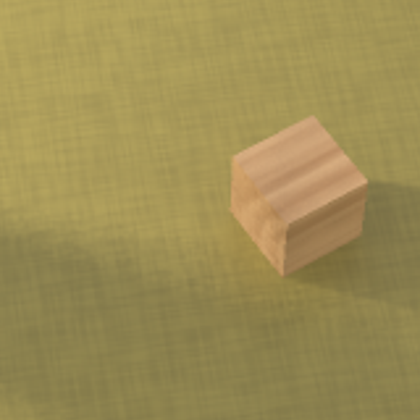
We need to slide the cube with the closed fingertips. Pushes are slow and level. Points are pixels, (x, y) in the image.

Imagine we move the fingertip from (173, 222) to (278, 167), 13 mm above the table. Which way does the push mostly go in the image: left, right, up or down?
right

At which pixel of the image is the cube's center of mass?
(297, 196)

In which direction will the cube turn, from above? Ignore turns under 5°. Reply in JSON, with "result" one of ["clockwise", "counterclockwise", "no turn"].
{"result": "clockwise"}
